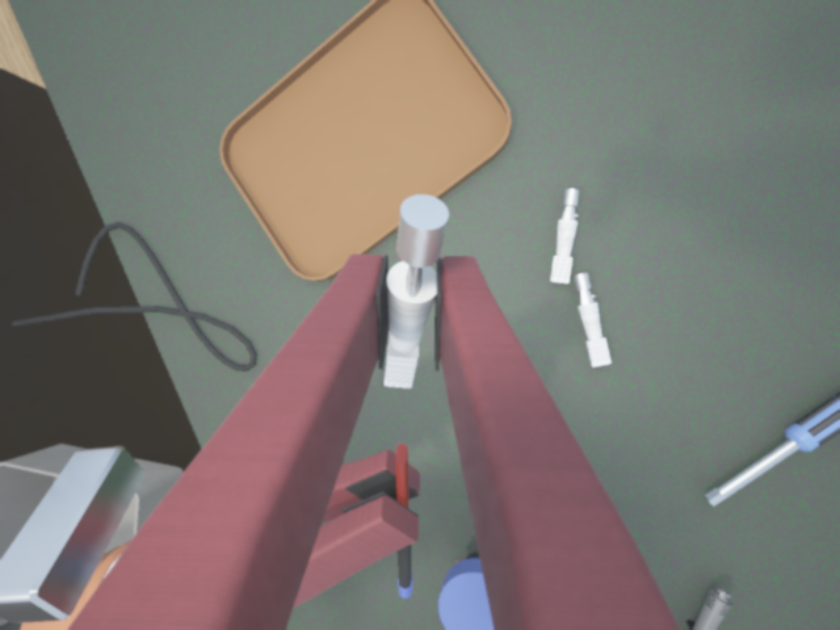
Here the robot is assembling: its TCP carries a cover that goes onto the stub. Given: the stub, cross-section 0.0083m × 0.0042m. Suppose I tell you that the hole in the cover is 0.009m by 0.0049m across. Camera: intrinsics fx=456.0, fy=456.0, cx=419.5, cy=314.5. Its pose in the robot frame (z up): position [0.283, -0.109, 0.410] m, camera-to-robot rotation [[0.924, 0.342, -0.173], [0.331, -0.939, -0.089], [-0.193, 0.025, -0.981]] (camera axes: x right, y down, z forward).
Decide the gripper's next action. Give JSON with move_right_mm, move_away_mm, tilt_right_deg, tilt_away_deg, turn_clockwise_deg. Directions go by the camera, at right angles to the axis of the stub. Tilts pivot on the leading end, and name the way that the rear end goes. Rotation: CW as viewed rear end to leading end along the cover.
{"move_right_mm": 0.0, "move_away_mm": -12.2, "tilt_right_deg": -5, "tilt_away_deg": 16, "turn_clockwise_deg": 0}
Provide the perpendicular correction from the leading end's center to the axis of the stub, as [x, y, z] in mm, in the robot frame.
[4.9, -6.0, 9.4]
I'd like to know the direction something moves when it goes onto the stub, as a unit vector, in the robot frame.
[0.15, -0.79, -0.59]
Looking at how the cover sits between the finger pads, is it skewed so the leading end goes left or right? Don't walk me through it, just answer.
left
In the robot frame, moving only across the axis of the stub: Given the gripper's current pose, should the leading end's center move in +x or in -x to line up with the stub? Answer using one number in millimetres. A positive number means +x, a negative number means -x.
+4.9
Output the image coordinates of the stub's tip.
(401, 453)
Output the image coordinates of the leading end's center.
(399, 369)
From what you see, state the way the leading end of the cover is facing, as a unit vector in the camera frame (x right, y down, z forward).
[-0.11, 0.58, 0.80]
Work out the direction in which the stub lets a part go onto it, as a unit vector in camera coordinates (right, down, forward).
[-0.01, 0.78, 0.62]
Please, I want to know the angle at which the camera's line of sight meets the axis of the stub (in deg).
35
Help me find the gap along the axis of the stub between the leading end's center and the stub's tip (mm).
29.6
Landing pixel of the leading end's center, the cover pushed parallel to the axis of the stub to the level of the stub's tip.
(400, 425)
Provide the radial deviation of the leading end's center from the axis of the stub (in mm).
12.2
